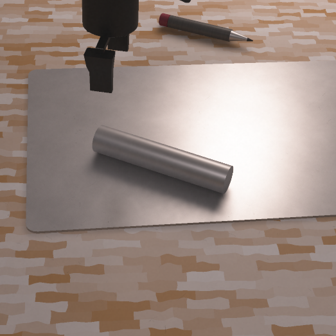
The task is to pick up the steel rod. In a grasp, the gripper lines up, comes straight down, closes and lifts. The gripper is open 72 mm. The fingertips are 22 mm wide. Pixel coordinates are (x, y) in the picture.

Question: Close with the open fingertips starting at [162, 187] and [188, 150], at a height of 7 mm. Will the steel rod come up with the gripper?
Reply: Yes
